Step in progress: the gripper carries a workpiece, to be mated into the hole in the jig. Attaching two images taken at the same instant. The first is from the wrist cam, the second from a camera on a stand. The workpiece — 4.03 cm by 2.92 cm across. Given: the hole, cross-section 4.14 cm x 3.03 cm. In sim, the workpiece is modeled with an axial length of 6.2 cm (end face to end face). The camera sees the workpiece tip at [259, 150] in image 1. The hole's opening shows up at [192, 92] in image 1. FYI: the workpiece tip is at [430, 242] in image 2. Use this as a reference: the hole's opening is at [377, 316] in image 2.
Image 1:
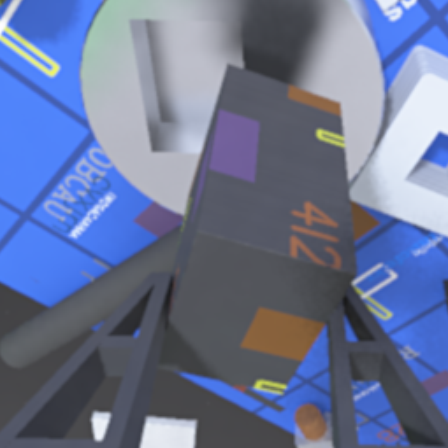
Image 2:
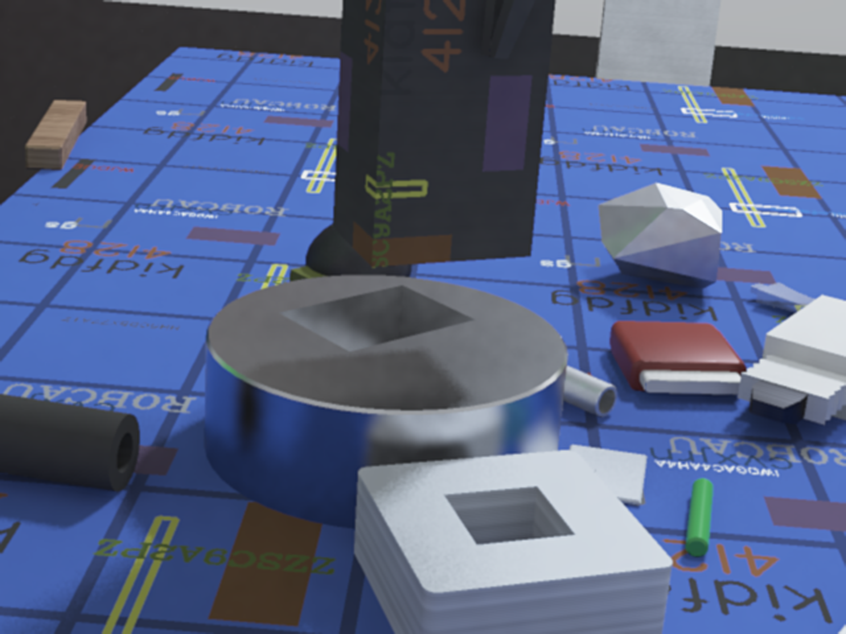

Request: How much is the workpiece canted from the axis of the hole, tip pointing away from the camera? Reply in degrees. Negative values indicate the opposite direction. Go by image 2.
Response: 0
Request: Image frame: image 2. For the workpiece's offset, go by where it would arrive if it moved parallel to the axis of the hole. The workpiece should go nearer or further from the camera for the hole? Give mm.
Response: Further, 17.3 mm.
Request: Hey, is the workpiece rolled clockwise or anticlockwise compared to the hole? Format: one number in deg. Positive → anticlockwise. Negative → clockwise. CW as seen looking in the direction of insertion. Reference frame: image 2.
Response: -19
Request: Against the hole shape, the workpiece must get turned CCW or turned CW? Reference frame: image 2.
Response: CCW
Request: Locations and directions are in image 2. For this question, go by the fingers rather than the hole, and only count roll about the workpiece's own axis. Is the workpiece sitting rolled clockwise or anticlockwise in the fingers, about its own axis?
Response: Clockwise
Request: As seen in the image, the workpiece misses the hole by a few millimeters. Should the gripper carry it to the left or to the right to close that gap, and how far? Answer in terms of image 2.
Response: To the left, 12.0 mm
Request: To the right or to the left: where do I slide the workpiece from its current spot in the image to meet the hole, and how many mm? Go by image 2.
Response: To the left, 12.0 mm
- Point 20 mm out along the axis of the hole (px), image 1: [183, 128]
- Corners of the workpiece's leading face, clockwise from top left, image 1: [227, 62], [340, 102], [285, 220], [189, 192]
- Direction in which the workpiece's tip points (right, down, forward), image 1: [0.01, -0.73, 0.69]
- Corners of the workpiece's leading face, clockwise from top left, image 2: [332, 228], [482, 220], [531, 257], [371, 267]
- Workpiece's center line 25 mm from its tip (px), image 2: [437, 142]
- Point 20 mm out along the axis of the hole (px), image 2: [381, 243]
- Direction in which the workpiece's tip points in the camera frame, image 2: [-0.06, 0.93, 0.36]
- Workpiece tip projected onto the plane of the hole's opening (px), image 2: [423, 344]
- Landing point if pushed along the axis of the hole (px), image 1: [263, 100]
